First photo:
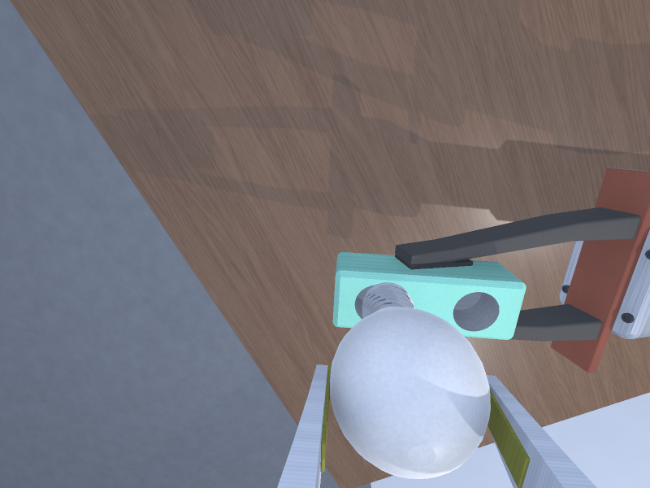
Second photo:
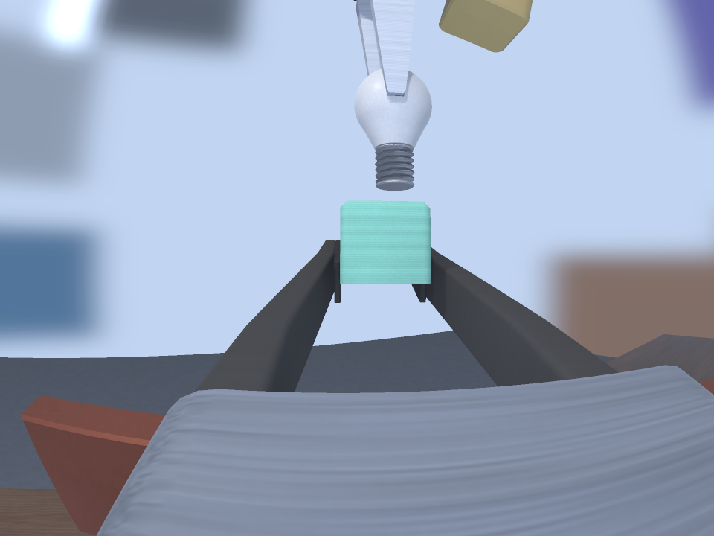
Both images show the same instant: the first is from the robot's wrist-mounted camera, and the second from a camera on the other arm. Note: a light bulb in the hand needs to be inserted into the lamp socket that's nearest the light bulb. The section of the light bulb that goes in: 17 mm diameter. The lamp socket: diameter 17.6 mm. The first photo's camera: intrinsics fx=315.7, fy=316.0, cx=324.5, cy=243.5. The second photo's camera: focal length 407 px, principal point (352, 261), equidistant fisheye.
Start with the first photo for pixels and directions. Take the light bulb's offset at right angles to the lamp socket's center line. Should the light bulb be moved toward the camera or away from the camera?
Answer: away from the camera

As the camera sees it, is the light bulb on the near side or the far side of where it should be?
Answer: the near side

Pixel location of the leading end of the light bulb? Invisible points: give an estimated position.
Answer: (386, 303)

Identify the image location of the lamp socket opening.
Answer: (376, 304)

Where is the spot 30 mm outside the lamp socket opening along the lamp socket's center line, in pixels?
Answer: (384, 352)

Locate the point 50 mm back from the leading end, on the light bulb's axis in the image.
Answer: (416, 432)

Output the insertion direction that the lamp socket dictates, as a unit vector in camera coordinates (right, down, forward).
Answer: [0.07, -0.31, 0.95]

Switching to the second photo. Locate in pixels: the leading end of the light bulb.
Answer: (395, 186)

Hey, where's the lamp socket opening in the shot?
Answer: (372, 225)

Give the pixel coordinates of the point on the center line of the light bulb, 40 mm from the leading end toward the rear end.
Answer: (392, 100)

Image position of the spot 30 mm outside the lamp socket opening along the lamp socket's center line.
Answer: (371, 156)

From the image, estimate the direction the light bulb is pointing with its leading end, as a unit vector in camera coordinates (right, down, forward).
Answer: [0.00, 1.00, -0.04]

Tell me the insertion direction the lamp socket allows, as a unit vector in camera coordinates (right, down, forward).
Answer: [0.00, 1.00, -0.04]

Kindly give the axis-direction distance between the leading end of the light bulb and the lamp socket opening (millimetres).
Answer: 16.5 mm

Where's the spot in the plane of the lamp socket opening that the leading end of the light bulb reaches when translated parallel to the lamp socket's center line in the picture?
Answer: (395, 225)

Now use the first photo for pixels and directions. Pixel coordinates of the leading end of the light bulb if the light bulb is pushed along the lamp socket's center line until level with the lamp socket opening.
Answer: (381, 283)
